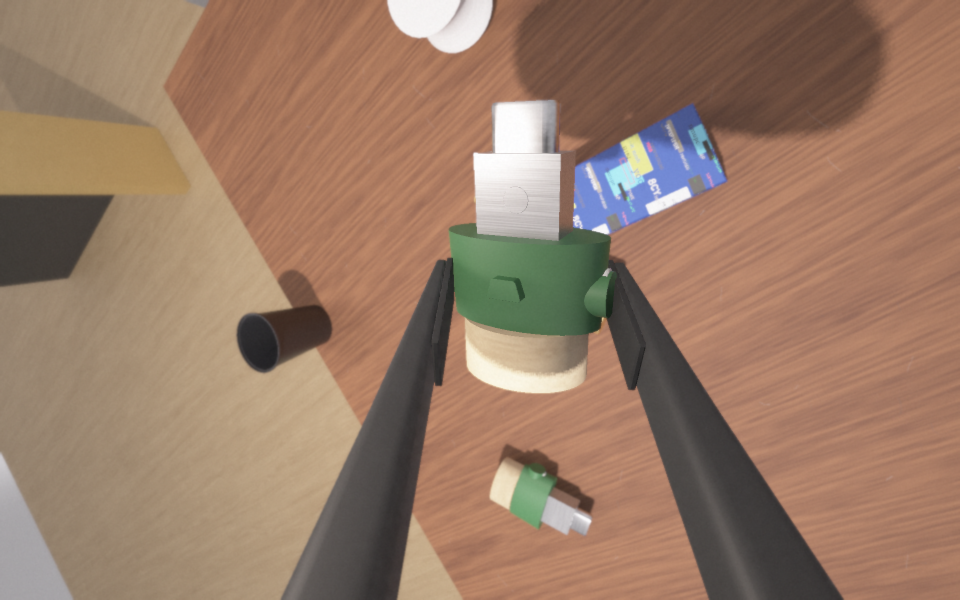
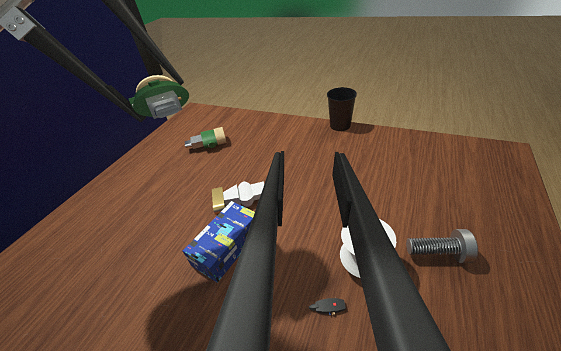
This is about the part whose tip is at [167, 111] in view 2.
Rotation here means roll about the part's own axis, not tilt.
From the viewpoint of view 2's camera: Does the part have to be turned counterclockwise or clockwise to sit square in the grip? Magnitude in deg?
counterclockwise, 26°
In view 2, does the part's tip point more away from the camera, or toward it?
toward
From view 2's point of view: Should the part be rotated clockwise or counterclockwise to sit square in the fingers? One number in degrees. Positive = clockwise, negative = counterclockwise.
-26
